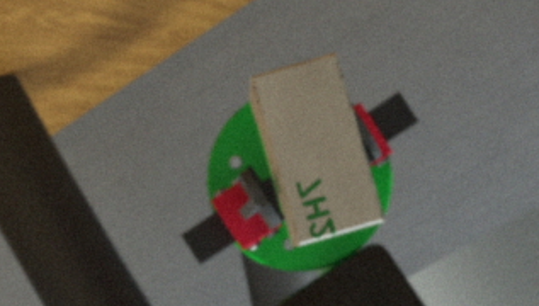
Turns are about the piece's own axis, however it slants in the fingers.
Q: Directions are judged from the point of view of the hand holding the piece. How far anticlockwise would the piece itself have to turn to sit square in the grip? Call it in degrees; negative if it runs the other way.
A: -17
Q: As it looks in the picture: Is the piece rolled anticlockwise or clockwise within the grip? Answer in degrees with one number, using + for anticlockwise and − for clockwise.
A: -17
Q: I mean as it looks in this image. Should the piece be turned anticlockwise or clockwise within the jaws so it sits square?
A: Anticlockwise
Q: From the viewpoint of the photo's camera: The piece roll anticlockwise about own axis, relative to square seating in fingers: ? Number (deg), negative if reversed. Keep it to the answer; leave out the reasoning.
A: -17
